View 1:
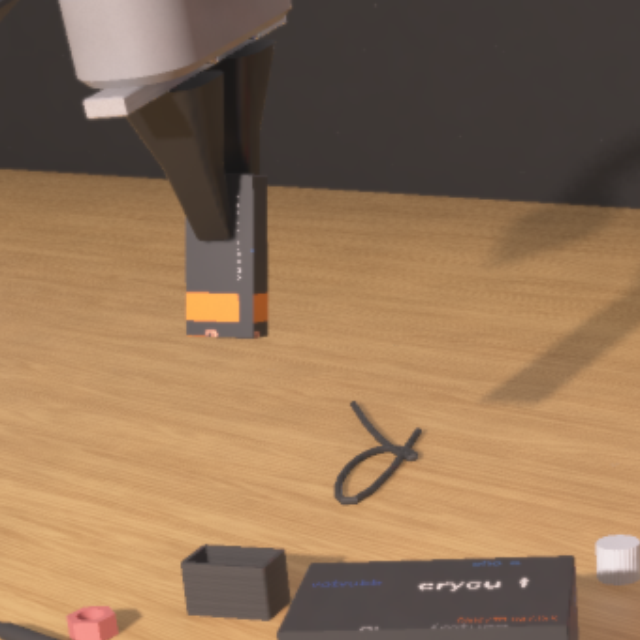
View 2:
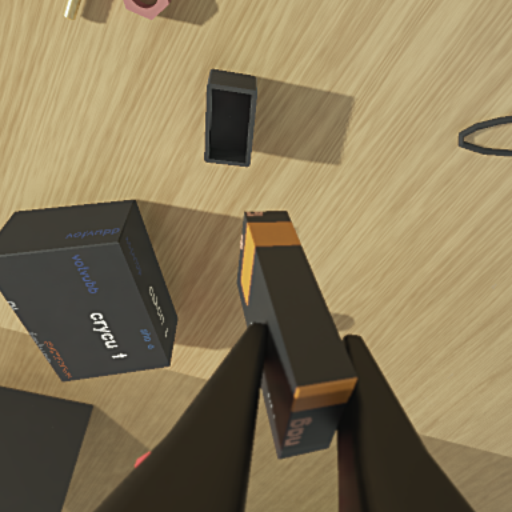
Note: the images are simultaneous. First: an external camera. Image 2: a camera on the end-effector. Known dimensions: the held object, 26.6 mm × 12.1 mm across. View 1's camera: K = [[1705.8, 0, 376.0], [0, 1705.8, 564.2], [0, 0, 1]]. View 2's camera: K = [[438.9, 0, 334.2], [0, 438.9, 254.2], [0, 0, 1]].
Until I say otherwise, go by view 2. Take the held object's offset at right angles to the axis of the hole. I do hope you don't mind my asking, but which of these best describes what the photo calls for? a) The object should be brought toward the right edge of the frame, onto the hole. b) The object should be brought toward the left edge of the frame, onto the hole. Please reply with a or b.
b

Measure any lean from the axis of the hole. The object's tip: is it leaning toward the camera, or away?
toward

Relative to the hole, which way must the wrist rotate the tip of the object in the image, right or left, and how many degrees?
Right, 9.8 degrees

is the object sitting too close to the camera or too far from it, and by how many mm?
too far from the camera, 3.5 mm
